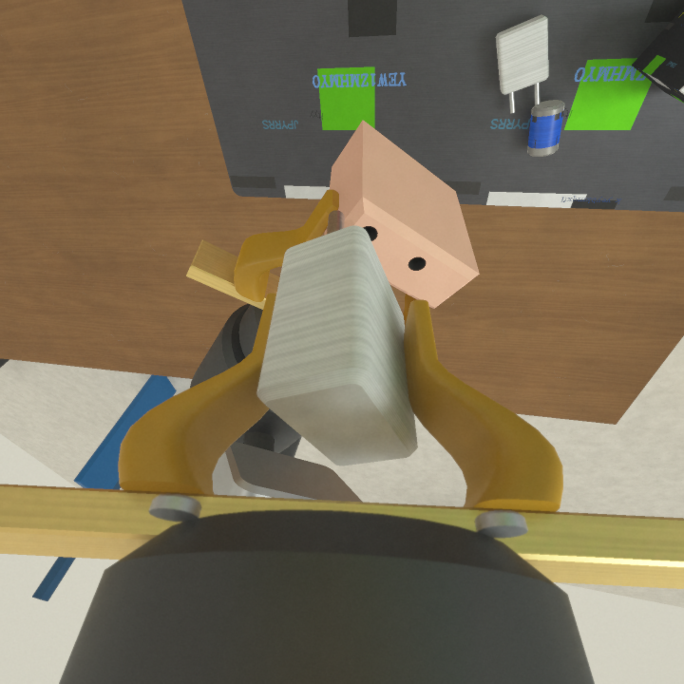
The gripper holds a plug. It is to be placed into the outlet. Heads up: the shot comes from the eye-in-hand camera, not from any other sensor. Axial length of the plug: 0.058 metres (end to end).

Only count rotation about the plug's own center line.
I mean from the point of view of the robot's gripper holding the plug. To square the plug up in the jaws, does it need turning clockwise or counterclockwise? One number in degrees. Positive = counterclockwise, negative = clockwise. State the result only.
-24.5
